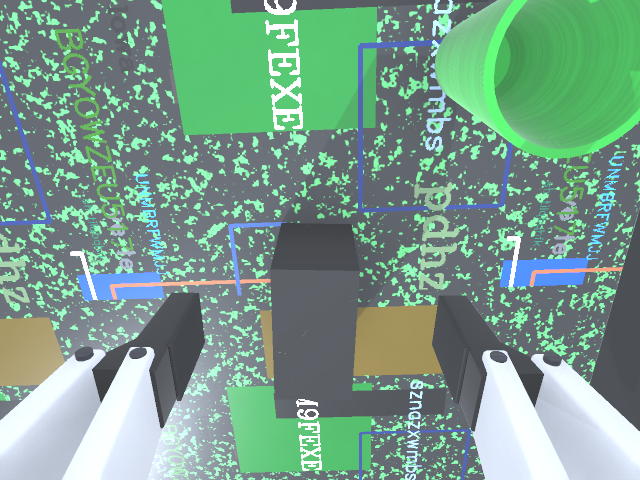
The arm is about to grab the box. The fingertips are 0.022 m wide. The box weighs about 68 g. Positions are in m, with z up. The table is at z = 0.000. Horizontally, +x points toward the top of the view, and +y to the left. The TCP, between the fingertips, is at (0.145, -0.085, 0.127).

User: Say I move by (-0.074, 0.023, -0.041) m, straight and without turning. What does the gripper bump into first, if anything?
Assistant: Nothing
